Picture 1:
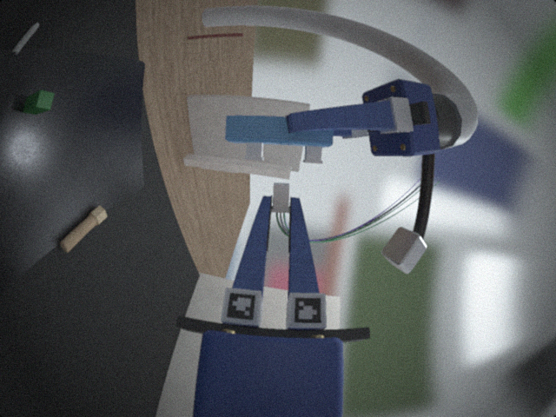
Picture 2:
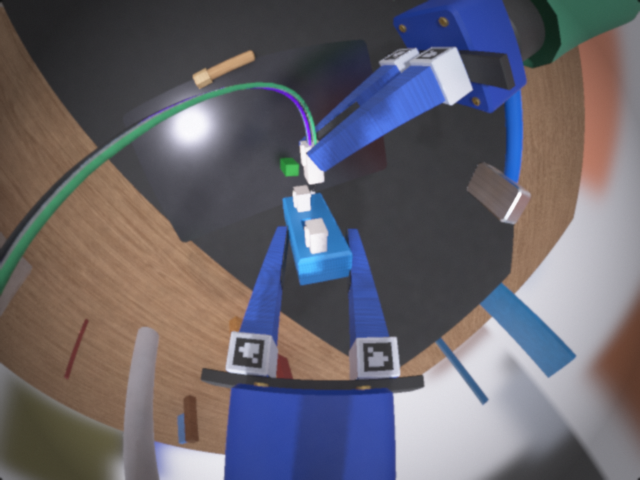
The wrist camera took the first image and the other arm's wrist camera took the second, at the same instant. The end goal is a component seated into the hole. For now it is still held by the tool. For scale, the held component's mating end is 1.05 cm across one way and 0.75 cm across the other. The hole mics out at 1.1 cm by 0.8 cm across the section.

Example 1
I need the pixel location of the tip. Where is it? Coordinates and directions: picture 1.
(281, 183)
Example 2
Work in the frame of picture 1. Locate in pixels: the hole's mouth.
(284, 144)
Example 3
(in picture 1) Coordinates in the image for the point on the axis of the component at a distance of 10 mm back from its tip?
(281, 198)
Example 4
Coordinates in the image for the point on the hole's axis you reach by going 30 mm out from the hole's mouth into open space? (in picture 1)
(281, 189)
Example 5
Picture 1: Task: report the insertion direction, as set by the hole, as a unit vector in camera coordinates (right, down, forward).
[0.05, -0.97, -0.25]
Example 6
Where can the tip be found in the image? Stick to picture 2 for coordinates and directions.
(314, 179)
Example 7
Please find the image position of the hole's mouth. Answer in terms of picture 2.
(309, 223)
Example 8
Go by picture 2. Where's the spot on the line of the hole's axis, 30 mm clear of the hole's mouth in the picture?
(306, 172)
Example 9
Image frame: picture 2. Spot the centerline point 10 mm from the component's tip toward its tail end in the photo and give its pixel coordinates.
(312, 160)
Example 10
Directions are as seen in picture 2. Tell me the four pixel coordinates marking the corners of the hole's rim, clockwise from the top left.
(300, 219), (314, 217), (318, 228), (303, 230)
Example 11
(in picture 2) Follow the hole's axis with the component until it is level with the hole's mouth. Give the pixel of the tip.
(315, 222)
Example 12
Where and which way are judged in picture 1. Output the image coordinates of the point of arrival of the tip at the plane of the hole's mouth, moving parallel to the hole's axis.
(283, 144)
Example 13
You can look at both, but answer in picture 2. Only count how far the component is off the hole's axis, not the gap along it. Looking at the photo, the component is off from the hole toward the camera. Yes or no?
No
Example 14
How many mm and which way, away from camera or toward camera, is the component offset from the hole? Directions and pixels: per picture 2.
1 mm away from the camera.
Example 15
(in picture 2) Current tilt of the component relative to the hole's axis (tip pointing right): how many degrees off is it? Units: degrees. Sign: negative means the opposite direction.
2
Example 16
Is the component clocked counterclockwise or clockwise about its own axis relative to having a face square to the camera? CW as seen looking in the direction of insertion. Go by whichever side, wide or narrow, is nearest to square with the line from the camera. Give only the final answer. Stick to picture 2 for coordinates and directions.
counterclockwise
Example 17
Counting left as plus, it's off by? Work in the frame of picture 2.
-4 mm
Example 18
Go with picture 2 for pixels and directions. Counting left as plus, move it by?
4 mm
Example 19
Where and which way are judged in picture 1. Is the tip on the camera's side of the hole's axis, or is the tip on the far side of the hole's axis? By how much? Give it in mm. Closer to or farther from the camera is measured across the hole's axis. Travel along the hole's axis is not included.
4 mm to the camera's side
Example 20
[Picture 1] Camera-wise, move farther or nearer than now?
Farther
